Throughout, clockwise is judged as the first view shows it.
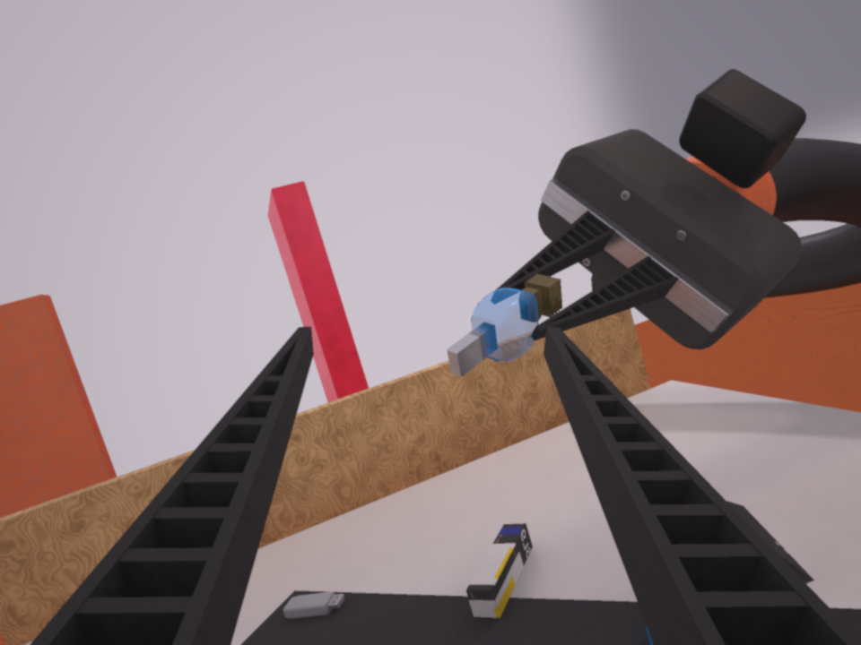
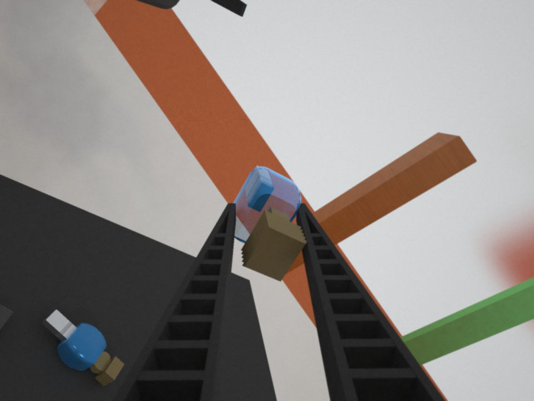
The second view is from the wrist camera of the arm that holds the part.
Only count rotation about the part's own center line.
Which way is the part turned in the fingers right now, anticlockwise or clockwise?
Anticlockwise
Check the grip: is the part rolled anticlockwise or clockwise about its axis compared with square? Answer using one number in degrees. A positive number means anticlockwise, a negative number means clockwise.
28.5
